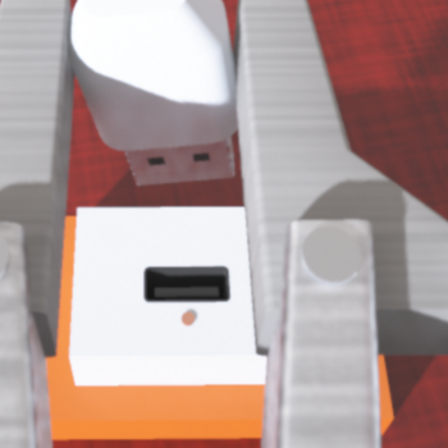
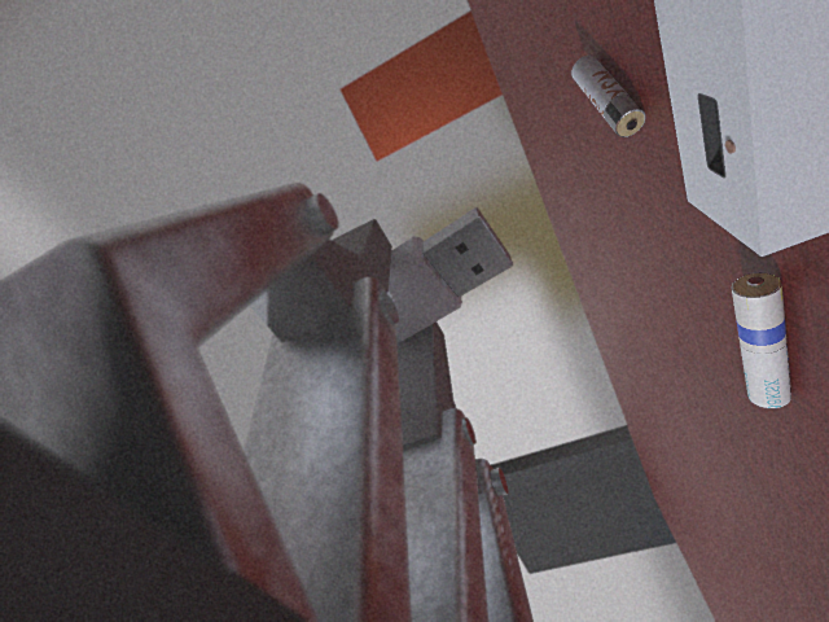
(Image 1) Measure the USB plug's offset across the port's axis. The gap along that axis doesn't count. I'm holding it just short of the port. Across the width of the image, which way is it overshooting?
To the left.
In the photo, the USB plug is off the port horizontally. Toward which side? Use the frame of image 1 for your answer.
The left side
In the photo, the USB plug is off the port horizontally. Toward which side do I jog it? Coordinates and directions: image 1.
The right side
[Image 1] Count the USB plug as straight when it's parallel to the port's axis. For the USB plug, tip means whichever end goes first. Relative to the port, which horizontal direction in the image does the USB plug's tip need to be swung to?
Left
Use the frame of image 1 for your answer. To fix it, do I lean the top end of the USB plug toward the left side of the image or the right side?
Right side
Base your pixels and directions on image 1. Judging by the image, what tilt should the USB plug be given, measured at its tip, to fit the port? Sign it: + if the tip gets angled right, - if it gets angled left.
-9°
